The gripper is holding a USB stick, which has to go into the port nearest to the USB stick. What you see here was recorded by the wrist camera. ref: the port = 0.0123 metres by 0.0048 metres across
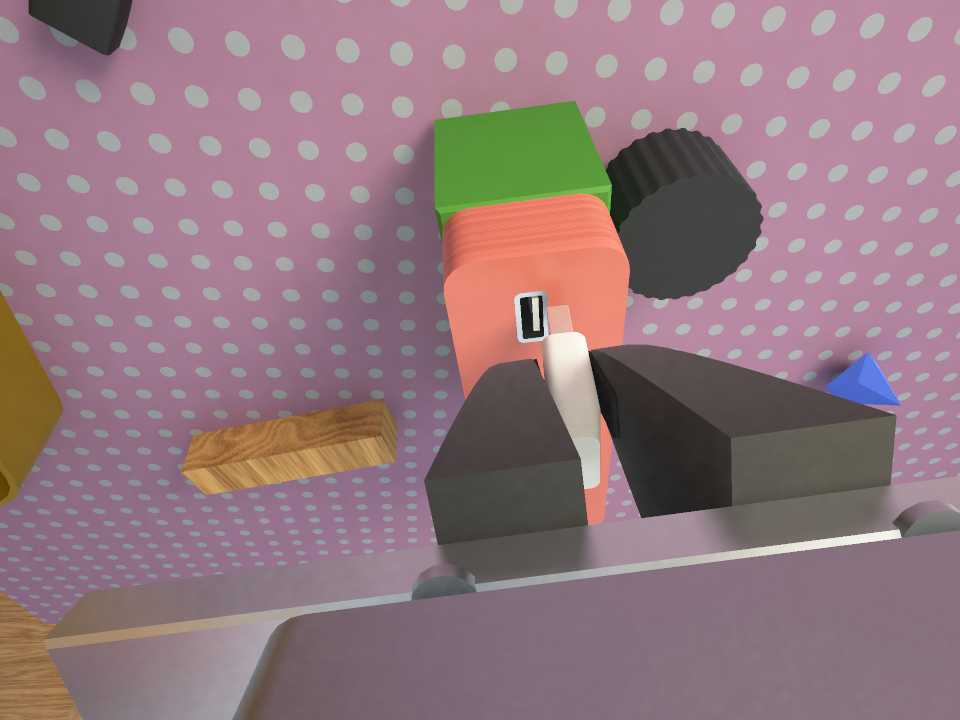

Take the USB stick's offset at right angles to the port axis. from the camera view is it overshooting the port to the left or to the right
to the right
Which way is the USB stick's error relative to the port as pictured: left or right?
Right
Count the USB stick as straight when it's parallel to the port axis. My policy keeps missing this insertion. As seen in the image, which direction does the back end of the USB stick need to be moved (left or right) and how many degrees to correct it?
Right, 3 degrees
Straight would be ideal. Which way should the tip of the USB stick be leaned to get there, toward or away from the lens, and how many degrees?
Toward the lens, 7°
